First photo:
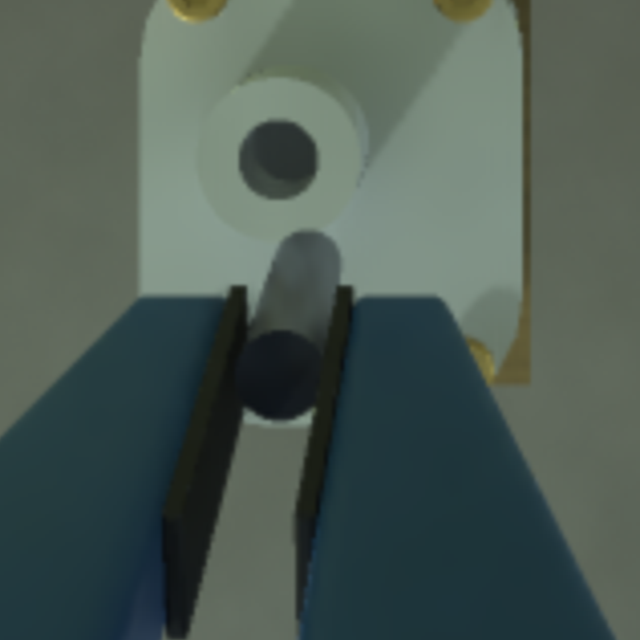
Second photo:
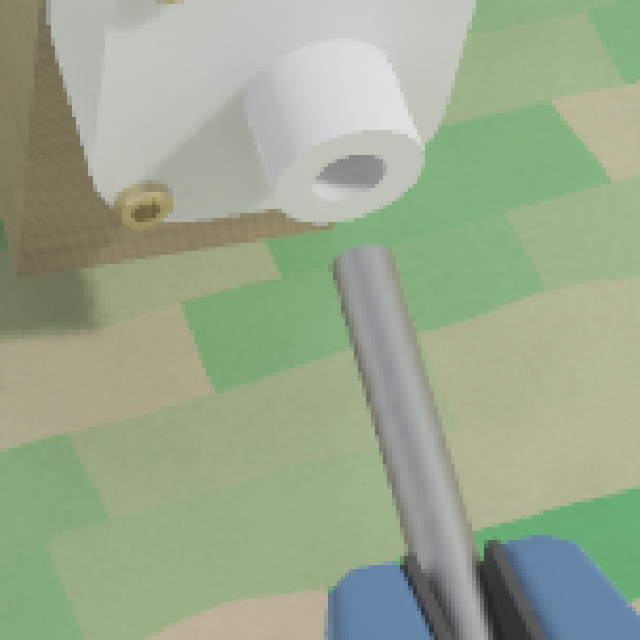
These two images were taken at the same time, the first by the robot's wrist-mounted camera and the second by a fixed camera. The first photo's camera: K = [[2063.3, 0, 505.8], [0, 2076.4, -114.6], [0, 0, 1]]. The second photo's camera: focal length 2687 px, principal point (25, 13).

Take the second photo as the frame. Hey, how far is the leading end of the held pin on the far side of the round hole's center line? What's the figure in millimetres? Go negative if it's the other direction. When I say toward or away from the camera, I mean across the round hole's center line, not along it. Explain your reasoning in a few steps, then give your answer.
Tip at (362, 261), round hole at (349, 177)
Gap along the axis ≈ 13.3 mm
Pushed straight in, it lands at (319, 141)
Its miss has a component of 43.4 px closer to the camera
Scale that way ≈ 5.91 px/mm
Offset = 43.4 / 5.91 = 7.3 mm
Answer: -7.3
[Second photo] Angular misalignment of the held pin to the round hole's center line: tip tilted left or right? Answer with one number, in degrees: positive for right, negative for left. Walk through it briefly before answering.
Tip at (362, 261)
30 mm back along its center line: (449, 574)
If it were straight, that would be at (471, 566)
The difference has a component of 23.4 px left
At about 12.49 px/mm, that's 23.4 / 12.49 = 1.9 mm
Its rear end leans asin(1.9 / 30) = 4° that way, so its tip points right
Answer: 4
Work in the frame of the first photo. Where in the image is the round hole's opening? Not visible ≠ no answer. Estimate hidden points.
(278, 160)
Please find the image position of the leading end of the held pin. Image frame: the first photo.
(307, 264)
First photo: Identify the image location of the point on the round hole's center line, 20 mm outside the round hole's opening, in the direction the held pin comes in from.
(250, 198)
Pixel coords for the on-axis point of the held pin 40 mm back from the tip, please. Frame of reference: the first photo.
(281, 372)
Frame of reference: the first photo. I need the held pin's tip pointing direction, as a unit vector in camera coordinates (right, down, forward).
[-0.06, 0.02, 1.00]
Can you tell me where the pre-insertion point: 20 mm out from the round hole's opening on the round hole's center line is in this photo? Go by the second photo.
(415, 358)
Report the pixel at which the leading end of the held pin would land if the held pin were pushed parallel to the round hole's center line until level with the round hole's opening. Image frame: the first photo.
(322, 234)
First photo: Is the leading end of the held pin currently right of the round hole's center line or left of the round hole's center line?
right
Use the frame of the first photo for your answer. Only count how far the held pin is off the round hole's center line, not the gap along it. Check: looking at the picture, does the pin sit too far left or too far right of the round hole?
Too far right
